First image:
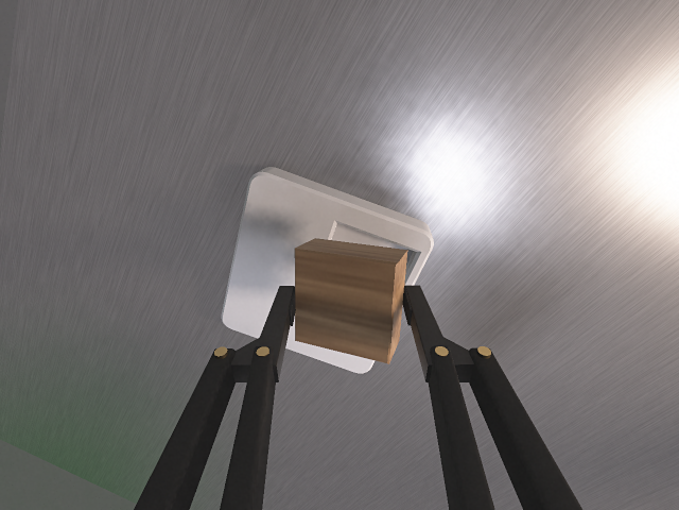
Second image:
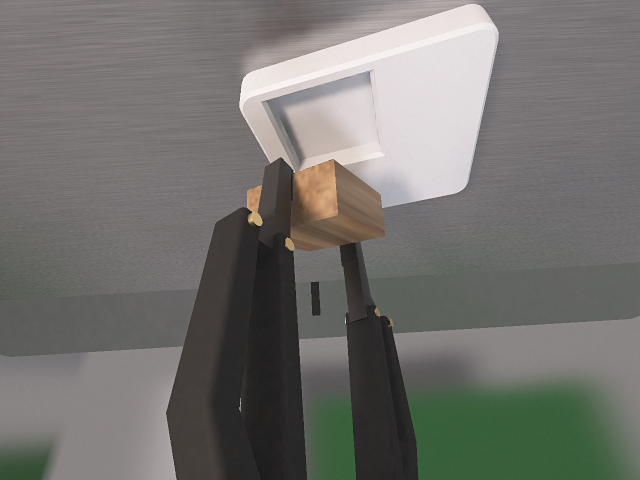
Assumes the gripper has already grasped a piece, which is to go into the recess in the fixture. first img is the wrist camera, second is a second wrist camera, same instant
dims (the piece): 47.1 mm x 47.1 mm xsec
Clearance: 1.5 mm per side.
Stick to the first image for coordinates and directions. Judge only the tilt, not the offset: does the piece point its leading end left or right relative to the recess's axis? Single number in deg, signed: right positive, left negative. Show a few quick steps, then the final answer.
Leading end at (357, 288)
20 mm back along its center line: (343, 303)
If it were straight, that would be at (353, 311)
The difference has a component of 11.4 px left
At about 2.21 px/mm, that's 11.4 / 2.21 = 5.2 mm
Its rear end leans asin(5.2 / 20) = 15° that way, so its leading end points right
Answer: 15
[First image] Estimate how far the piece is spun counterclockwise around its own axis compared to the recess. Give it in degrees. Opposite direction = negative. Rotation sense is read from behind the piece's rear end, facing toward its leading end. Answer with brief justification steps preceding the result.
Across its leading end, its midline runs from (316, 281) to (402, 296)
Matched to the recess, that would run from (319, 268) to (398, 309)
So it's rolled about 19° counterclockwise
Answer: 19
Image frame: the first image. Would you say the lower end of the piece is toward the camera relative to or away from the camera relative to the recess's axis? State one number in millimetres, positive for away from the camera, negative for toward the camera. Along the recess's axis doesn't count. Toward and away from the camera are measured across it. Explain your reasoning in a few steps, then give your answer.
The first image: leading end at (357, 288), recess at (362, 273)
The second image: leading end at (316, 191), recess at (329, 131)
Let g be the gap along the axis, d the offset away from the first image's camera, and s the offset to the right in the first image
s ≈ -1.5 mm
In the first image it looks 7.6 mm out along the axis: 0.48 g + 0.88 d + 0.01 s = 7.6
In the second image it looks 26.7 mm out along the axis: 0.65 g - 0.28 d - 0.71 s = 26.7
Solving: g = 35.0 mm, d = -10.4 mm
Answer: -10.4
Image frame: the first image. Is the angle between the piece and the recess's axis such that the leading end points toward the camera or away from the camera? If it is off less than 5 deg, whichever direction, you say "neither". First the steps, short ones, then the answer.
Leading end at (357, 288)
20 mm back along its center line: (343, 303)
If it were straight, that would be at (353, 311)
The difference has a component of 4.7 px toward the camera
At about 1.85 px/mm, that's 4.7 / 1.85 = 2.5 mm
Its rear end leans asin(2.5 / 20) = 7° that way, so its leading end points away from the camera
Answer: away
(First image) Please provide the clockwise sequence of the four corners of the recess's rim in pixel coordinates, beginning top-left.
(336, 224), (417, 253), (385, 318), (312, 292)
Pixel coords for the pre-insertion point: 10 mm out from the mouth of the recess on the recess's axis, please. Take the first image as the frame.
(361, 282)
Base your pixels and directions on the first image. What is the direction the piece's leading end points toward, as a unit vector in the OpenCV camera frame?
[0.36, -0.25, 0.90]
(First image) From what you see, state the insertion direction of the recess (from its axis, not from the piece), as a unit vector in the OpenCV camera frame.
[0.13, -0.42, 0.90]
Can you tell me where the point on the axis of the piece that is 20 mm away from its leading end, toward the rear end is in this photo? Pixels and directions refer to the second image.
(319, 230)
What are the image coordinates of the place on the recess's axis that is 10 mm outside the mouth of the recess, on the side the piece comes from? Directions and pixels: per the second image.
(330, 144)
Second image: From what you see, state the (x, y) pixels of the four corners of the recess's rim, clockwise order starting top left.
(266, 104), (370, 74), (381, 153), (299, 173)
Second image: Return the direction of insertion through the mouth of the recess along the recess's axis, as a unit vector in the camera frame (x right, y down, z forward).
[-0.05, -0.86, 0.51]
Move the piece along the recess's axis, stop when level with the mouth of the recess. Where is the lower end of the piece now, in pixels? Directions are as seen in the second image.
(313, 141)
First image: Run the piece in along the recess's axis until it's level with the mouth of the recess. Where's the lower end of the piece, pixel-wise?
(362, 258)
